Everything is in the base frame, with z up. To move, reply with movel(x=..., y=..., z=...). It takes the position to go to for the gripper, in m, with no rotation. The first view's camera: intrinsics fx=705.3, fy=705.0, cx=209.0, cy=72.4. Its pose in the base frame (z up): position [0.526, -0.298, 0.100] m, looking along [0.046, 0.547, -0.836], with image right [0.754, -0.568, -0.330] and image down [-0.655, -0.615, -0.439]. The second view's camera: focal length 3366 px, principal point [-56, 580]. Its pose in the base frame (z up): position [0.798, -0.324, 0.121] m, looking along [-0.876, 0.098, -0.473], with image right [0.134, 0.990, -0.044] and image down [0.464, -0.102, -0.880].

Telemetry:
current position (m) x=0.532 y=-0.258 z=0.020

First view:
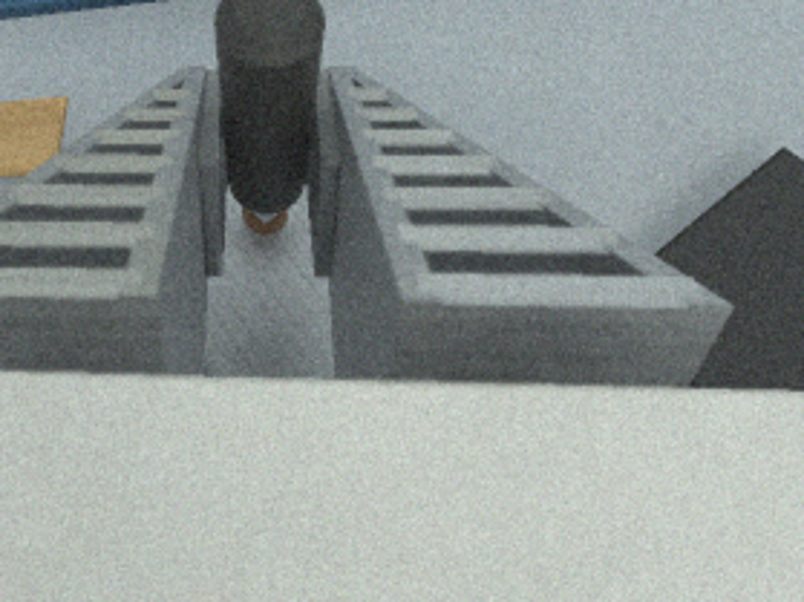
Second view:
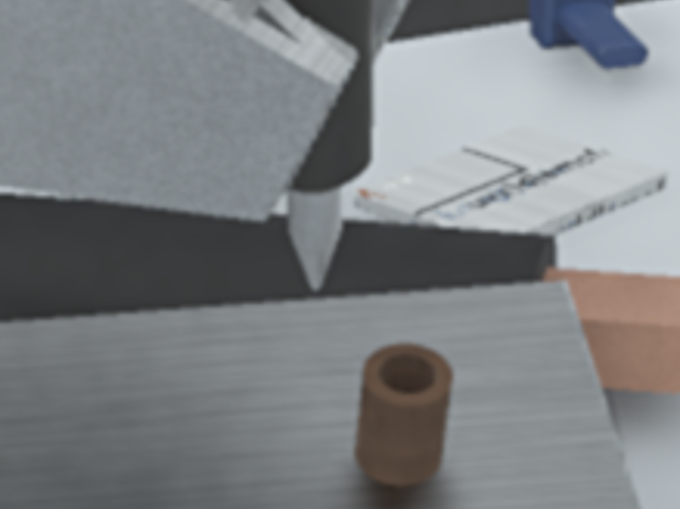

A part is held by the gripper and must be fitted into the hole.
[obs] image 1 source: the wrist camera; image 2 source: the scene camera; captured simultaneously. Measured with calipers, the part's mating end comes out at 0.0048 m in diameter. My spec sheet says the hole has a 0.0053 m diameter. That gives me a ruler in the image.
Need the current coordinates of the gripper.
x=0.532 y=-0.258 z=0.020

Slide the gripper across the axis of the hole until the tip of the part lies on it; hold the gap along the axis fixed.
movel(x=0.538, y=-0.250, z=0.018)
